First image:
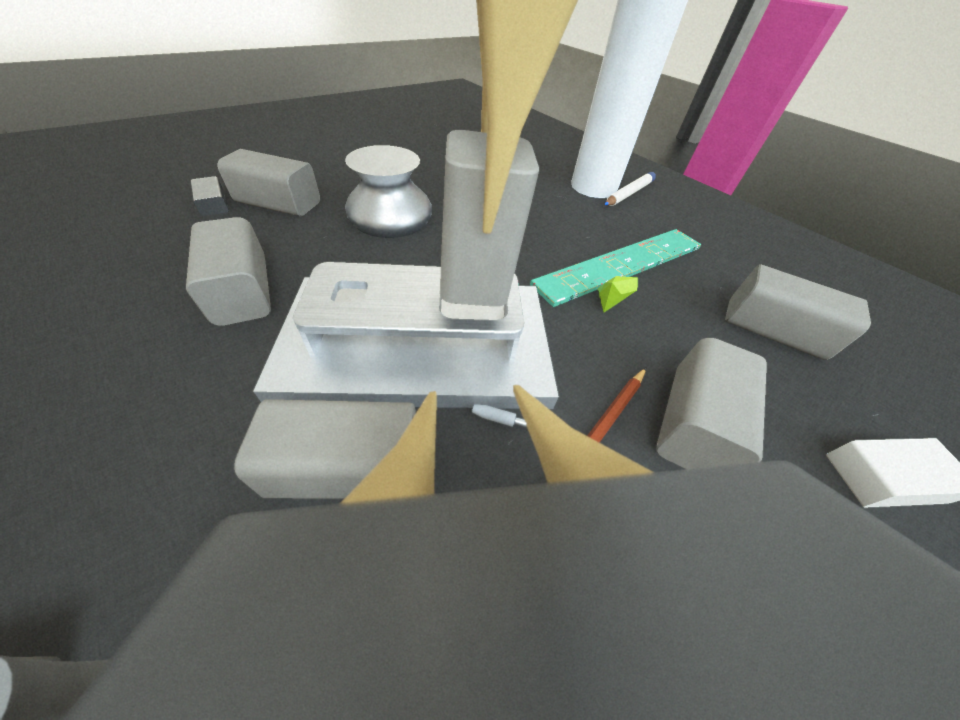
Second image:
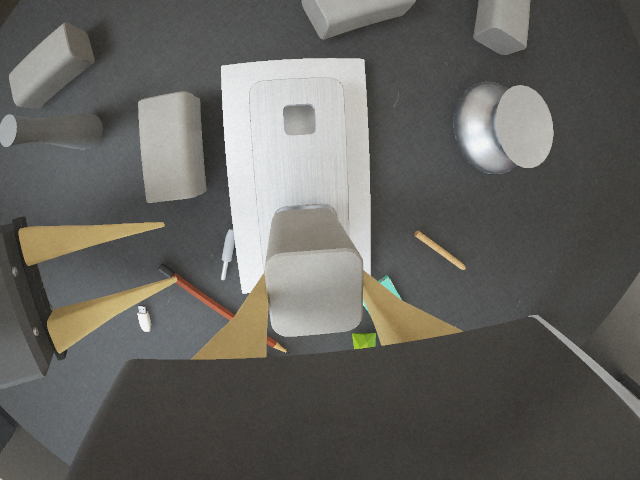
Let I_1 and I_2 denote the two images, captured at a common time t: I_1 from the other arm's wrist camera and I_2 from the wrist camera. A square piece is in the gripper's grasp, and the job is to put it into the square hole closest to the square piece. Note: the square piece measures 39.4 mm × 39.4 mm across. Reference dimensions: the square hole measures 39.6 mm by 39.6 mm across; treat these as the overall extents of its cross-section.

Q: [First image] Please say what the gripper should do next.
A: Swing the square piece's rear end 3° to the left, pivoting on its tip. Move the square piece 0.5 mm to the right and 1.7 mm away from the viewer. Then guide it straight in.
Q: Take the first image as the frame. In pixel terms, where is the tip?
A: (473, 284)
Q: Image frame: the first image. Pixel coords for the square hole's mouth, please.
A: (473, 295)
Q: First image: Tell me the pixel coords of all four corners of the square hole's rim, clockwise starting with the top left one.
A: (442, 274), (502, 277), (507, 319), (440, 316)
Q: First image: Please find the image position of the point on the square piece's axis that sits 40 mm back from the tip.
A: (482, 220)
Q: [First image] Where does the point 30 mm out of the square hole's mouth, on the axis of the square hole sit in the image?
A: (476, 253)
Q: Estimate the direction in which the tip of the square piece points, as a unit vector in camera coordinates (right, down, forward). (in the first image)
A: [-0.12, 0.62, 0.77]
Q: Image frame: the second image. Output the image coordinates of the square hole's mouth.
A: (306, 236)
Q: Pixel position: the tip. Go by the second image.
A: (304, 239)
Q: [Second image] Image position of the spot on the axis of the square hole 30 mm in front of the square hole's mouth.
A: (309, 250)
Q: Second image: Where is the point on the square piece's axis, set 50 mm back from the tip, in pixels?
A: (311, 273)
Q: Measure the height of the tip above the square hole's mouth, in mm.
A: 10.3 mm
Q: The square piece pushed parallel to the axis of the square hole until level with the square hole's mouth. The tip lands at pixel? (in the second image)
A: (303, 235)
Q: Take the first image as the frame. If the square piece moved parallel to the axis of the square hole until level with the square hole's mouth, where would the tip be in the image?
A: (472, 297)
